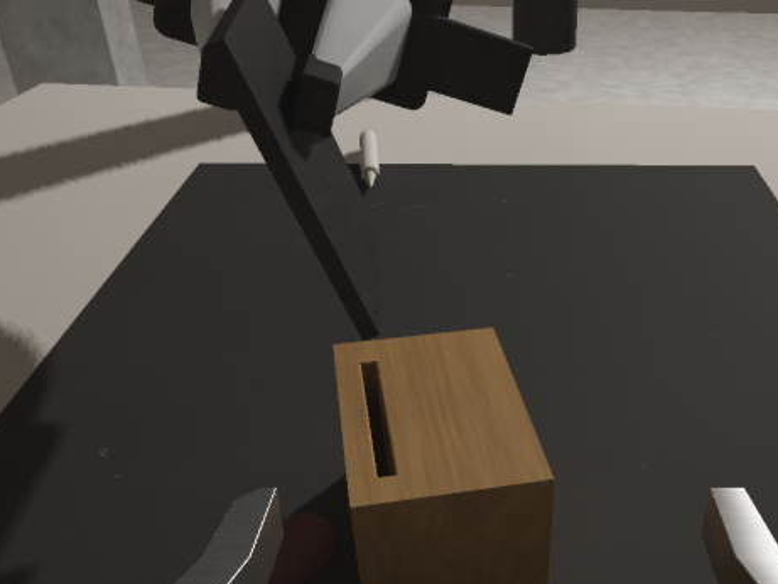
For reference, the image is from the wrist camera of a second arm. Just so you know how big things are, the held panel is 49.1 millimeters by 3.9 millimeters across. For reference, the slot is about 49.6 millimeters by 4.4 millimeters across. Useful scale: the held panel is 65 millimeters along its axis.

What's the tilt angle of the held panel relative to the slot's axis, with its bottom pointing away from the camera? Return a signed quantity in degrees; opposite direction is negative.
0
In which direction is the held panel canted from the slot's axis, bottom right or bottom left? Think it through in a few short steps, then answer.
Bottom at [372, 282]
50 mm back along its center line: [271, 82]
If it were straight, that would be at [352, 64]
The difference has a component of 82.8 px left
At about 4.98 px/mm, that's 82.8 / 4.98 = 16.6 mm
Its upper end leans asin(16.6 / 50) = 19° that way, so its bottom points right
Answer: right
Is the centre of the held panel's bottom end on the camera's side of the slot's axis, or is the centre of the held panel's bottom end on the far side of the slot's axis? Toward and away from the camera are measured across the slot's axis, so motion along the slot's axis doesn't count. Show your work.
Bottom at [372, 282], slot at [376, 414]
Gap along the axis ≈ 37.1 mm
Pushed straight in, it lands at [384, 406]
Its miss has a component of 6.7 px away from the camera
Scale that way ≈ 2.25 px/mm
Offset = 6.7 / 2.25 = 3.0 mm
Answer: far side
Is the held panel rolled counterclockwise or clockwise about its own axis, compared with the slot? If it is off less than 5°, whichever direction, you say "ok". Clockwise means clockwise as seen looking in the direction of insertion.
clockwise
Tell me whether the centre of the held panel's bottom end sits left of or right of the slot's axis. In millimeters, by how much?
right, 2.2 mm
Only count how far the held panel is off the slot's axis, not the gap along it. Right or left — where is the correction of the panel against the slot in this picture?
Left
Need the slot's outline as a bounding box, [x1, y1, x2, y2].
[360, 362, 395, 476]
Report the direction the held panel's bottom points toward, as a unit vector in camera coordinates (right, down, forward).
[0.32, 0.72, 0.61]
